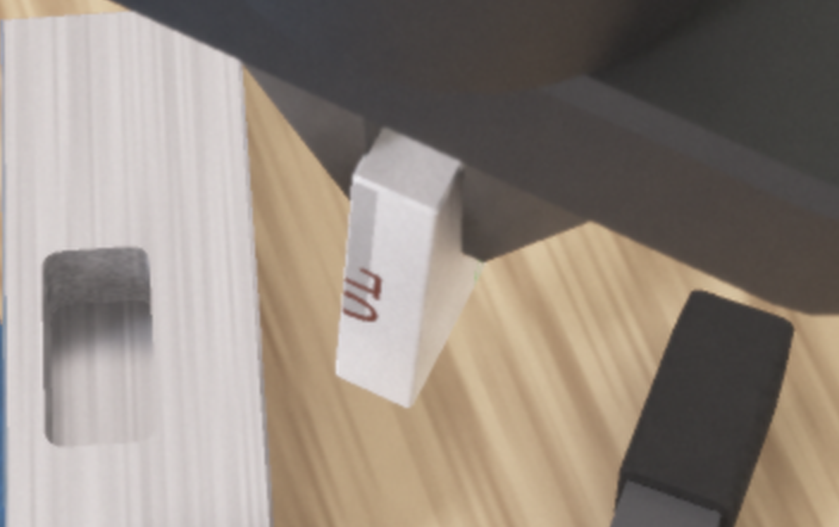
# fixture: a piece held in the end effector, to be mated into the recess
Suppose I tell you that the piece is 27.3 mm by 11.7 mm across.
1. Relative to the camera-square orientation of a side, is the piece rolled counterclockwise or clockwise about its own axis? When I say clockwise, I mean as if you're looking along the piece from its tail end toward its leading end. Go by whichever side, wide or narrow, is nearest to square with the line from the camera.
clockwise

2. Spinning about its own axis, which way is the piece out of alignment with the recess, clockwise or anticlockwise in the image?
It's out clockwise.

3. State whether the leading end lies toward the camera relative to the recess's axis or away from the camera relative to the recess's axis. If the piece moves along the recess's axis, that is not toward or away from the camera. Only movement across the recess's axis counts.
away

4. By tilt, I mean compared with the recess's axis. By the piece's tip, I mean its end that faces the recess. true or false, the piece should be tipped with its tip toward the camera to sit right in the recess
true

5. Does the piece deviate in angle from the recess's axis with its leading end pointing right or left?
left

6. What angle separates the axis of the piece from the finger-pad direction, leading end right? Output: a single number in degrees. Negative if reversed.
3

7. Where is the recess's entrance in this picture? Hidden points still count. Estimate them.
(97, 344)

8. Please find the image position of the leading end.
(413, 314)

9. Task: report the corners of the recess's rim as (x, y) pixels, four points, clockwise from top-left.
(41, 252), (148, 244), (157, 440), (44, 448)

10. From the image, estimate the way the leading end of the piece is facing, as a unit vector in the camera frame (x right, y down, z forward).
[-0.02, 0.61, 0.80]

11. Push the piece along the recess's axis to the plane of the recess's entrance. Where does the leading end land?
(413, 316)

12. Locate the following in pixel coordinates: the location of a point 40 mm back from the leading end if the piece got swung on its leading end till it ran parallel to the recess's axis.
(415, 158)

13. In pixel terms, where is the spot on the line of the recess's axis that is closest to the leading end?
(97, 342)
